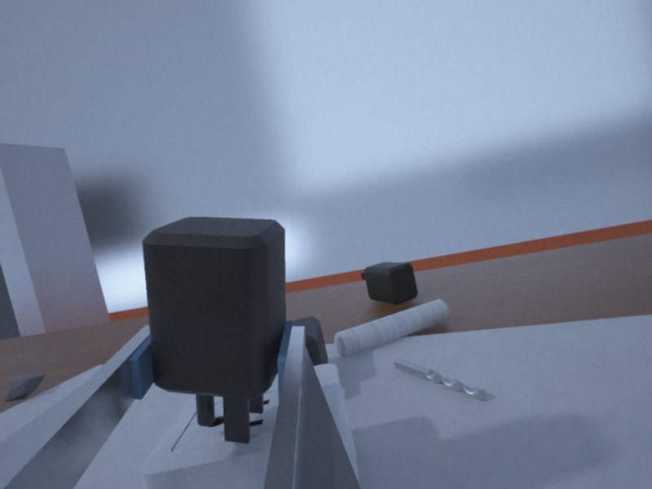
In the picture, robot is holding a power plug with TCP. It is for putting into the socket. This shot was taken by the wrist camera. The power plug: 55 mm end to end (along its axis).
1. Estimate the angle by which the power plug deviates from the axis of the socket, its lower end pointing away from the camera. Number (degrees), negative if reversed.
+12

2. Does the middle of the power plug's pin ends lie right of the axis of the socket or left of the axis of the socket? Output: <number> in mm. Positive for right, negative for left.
-2.8

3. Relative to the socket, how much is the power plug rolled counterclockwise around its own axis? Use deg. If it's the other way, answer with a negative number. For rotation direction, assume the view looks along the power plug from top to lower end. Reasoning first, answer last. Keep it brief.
Across its lower end, its midline runs from (198, 421) to (256, 427)
Matched to the socket, that would run from (196, 424) to (257, 424)
So it's rolled about 8° clockwise
Final answer: -8

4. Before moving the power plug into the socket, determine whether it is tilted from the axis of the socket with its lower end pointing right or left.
Left

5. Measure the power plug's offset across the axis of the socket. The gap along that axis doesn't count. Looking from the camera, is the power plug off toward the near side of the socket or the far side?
Near side

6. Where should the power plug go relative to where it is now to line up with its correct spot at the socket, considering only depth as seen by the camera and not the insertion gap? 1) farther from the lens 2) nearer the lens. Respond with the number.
1
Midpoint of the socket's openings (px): (236, 417)
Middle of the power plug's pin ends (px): (227, 424)
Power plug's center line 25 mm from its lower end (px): (223, 339)
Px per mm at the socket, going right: 3.6
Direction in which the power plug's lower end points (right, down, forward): [-0.01, 0.97, 0.23]
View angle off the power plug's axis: 55 deg
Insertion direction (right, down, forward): [0.21, 0.97, 0.08]
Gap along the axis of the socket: 2.9 mm
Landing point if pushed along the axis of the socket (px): (229, 434)
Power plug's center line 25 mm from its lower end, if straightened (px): (205, 336)
